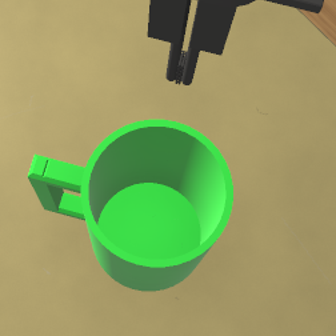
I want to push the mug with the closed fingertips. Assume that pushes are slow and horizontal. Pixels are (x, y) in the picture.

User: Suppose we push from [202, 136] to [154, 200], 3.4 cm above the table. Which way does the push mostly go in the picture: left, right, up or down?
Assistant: down

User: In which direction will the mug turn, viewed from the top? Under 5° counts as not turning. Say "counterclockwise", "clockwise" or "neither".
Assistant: neither
